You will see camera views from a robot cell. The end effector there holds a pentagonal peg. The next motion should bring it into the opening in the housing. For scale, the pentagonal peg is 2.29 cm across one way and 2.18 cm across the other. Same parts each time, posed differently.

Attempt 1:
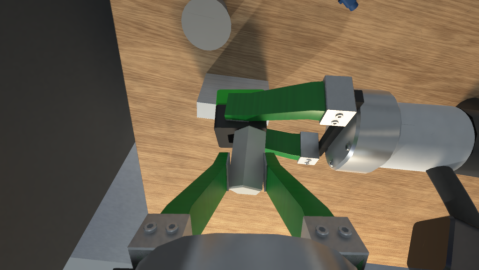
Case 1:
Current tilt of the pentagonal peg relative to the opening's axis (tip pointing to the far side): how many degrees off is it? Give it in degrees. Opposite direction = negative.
0
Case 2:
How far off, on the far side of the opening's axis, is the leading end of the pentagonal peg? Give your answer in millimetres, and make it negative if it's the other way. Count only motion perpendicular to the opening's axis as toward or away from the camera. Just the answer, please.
-13
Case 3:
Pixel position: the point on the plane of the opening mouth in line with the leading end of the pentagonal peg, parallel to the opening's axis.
[250, 131]

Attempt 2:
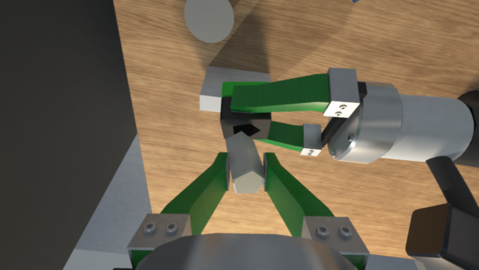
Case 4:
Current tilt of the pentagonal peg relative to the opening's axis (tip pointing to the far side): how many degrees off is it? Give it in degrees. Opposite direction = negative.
32
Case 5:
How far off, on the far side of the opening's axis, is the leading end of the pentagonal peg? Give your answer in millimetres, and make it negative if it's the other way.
-2
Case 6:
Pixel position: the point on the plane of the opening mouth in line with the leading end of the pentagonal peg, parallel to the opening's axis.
[239, 129]

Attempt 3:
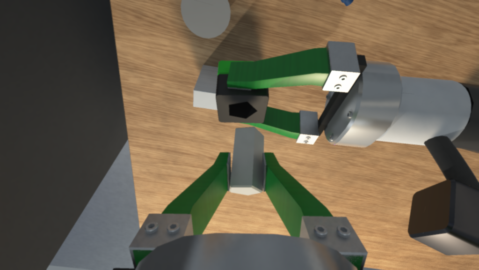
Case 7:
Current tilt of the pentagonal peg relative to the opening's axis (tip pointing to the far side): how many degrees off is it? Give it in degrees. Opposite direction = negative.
0
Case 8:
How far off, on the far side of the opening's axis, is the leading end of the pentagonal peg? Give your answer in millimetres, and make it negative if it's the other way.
0
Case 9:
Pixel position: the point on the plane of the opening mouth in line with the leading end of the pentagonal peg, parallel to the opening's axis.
[248, 110]

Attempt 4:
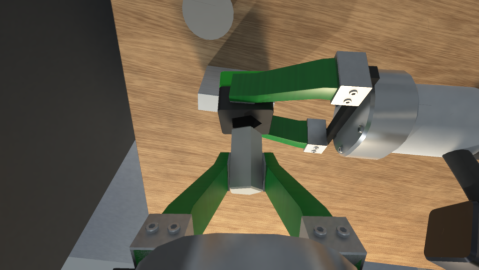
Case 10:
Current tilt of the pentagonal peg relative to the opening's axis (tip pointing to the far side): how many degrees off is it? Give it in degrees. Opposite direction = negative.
0
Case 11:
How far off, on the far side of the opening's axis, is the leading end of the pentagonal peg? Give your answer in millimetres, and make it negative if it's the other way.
0
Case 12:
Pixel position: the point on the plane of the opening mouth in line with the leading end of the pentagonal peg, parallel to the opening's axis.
[245, 123]

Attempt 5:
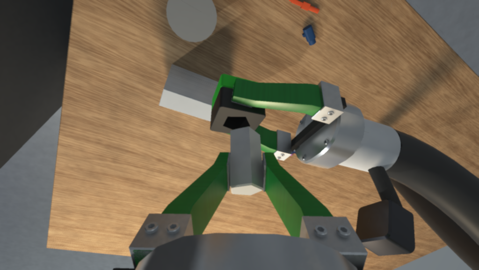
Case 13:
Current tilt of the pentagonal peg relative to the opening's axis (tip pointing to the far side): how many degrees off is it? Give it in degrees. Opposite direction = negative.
2
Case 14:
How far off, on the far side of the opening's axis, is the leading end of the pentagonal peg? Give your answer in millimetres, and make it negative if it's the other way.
-14
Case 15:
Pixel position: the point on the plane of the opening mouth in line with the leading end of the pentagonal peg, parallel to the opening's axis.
[243, 113]

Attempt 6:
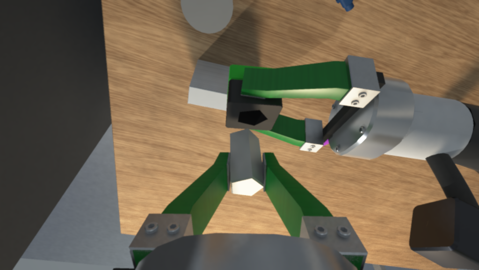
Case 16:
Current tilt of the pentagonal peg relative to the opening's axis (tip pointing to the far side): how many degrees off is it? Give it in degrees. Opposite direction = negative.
18
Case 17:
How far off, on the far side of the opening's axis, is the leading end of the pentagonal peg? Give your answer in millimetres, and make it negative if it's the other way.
8
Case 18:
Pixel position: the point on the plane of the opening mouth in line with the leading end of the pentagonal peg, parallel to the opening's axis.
[243, 122]

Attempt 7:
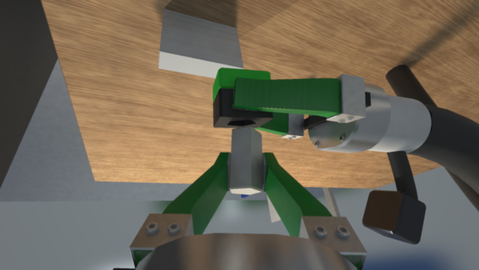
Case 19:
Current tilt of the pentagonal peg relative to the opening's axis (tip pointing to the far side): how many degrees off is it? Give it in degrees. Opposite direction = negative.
18
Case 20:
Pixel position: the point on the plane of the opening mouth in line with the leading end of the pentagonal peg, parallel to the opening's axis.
[245, 121]

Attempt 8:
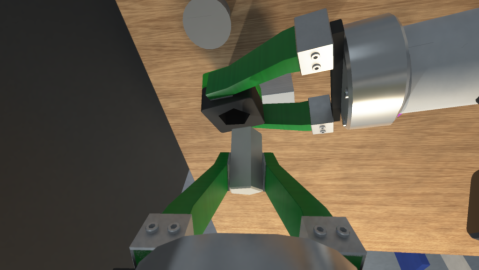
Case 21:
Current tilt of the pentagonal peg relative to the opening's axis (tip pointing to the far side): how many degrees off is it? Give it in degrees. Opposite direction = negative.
-1
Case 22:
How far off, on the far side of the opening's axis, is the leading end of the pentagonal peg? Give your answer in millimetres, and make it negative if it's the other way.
3
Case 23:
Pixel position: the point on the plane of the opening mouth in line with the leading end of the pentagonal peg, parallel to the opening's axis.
[244, 118]
